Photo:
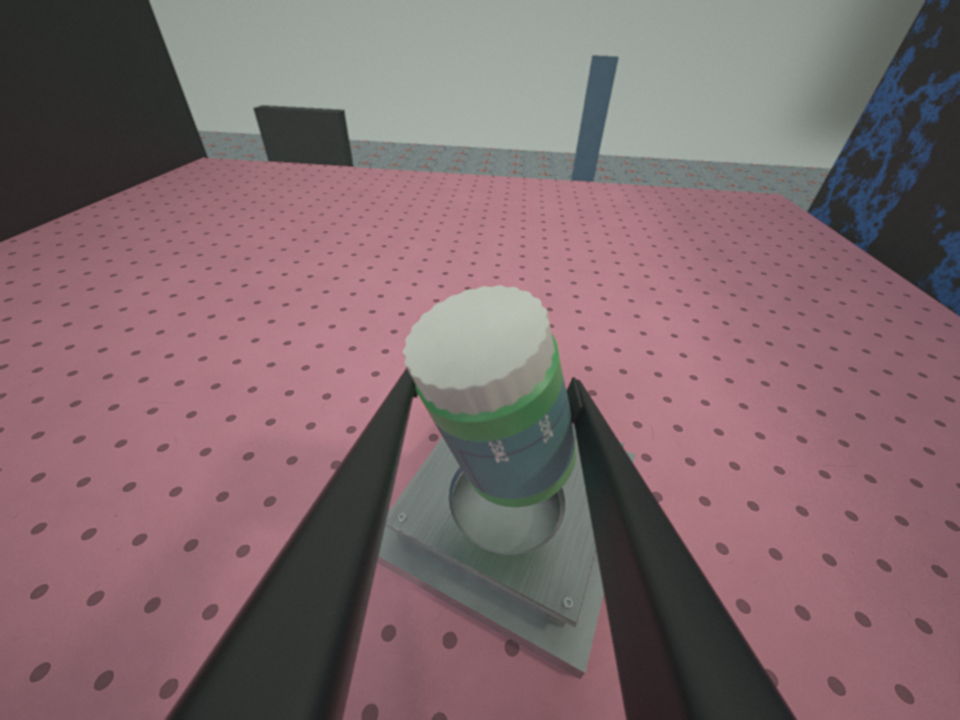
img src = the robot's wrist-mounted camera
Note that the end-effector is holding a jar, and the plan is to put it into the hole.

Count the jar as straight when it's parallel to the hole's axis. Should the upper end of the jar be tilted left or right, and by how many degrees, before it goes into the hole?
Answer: Right, 16.0 degrees
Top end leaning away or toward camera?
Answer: toward
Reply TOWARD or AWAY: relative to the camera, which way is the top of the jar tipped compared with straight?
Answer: TOWARD
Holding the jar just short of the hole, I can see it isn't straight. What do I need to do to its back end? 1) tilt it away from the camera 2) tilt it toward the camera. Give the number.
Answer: 1
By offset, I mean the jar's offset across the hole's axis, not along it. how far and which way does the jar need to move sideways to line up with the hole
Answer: 3.0 mm left
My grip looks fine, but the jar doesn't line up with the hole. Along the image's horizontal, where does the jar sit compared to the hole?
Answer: To the right of it.
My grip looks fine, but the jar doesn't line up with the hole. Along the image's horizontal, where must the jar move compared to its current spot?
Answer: To the left of it.
